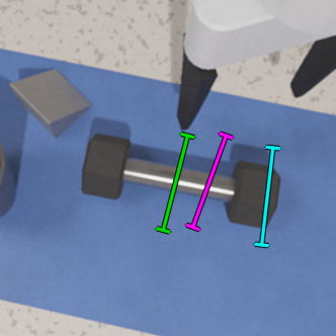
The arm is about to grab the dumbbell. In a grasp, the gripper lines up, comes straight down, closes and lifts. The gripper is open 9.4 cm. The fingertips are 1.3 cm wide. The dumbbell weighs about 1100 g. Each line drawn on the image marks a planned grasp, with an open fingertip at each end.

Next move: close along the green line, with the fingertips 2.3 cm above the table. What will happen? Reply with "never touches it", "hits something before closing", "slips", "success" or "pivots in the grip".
success
